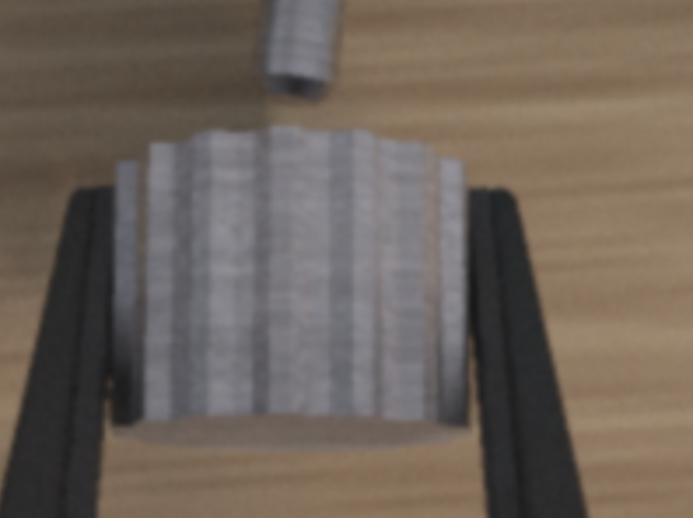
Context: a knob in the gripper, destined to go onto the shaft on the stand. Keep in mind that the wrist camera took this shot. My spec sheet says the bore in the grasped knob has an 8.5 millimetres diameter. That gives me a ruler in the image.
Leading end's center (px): [291, 178]
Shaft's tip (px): [290, 101]
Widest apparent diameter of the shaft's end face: 55 px
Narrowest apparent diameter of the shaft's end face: 11 px
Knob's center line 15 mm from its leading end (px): [291, 347]
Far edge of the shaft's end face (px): [290, 106]
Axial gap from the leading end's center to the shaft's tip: 7.8 mm
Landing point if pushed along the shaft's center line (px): [302, 90]

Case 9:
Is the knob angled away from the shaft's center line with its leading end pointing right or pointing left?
Left

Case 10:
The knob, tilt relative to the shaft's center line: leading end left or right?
Left

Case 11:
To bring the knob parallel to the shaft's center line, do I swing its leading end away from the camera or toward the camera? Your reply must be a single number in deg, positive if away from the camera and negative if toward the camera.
-7

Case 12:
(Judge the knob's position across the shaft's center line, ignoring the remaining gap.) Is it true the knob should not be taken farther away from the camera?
No

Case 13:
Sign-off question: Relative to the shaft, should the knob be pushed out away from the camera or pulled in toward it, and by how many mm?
Out away from the camera, 5.0 mm
